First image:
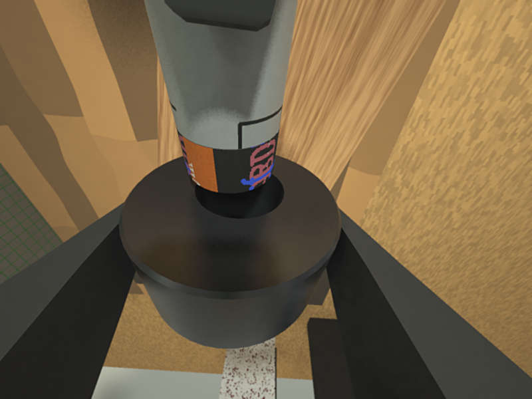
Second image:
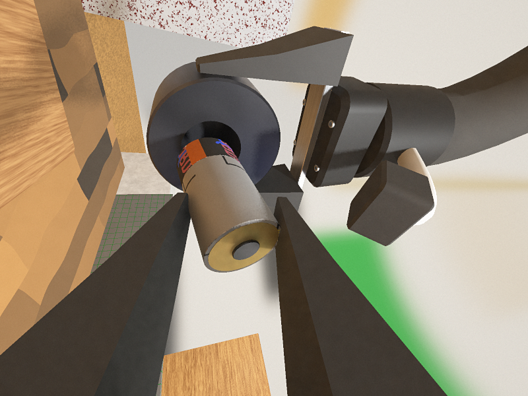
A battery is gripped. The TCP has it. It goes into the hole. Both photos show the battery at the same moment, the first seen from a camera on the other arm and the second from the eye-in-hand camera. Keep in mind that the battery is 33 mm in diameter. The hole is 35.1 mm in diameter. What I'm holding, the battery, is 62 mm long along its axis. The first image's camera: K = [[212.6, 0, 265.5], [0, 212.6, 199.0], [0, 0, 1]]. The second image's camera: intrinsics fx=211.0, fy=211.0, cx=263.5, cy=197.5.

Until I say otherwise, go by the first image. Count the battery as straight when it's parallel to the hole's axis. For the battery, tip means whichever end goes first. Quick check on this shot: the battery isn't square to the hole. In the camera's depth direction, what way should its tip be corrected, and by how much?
Toward the camera, 9°
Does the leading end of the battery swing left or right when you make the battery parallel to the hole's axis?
left
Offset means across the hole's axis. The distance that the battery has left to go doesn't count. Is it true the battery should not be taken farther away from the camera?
Yes
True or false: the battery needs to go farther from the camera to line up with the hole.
False
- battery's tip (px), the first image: (231, 162)
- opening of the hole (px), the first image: (240, 187)
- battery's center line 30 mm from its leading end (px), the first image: (227, 78)
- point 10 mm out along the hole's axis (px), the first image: (241, 165)
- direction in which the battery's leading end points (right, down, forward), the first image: [-0.08, 0.66, 0.75]
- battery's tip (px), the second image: (206, 163)
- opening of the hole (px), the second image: (212, 149)
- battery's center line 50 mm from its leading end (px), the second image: (236, 228)
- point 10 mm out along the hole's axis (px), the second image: (214, 158)
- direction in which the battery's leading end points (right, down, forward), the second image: [-0.42, -0.66, 0.62]
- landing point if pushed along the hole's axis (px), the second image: (205, 155)
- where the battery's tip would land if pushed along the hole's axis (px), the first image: (231, 181)
